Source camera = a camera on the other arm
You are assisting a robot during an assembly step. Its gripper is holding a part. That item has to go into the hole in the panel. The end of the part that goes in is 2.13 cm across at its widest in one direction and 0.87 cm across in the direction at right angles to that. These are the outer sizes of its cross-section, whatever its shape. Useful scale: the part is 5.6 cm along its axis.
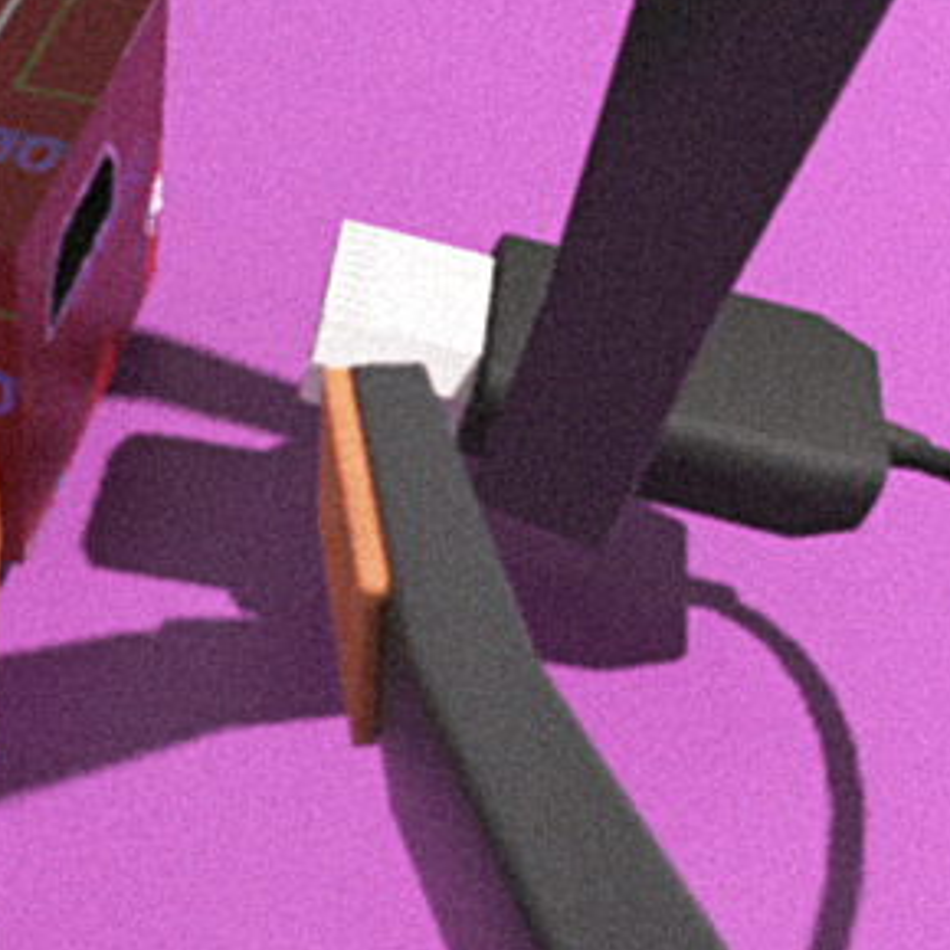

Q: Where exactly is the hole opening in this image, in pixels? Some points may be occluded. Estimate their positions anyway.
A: [83, 229]
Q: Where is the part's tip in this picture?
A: [323, 298]
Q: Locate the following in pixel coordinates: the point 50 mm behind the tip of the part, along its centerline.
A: [808, 424]
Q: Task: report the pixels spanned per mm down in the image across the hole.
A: 10.0
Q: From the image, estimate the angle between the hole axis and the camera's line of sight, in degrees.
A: 77 degrees
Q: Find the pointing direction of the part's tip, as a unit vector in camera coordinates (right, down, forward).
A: [-0.97, -0.25, 0.02]
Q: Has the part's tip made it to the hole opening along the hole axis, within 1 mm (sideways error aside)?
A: No
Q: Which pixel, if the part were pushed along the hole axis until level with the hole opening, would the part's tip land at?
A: [84, 249]
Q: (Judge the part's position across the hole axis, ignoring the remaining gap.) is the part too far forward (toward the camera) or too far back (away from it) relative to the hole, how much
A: too far back, 2.2 mm
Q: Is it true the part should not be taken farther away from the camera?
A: Yes
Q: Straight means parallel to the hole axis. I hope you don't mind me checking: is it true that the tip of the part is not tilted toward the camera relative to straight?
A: No
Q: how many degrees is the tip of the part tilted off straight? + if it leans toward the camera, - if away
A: +8°
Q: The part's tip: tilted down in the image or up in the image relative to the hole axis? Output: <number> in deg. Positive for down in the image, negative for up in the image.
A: -3
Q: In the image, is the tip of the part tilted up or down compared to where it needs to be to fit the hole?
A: up
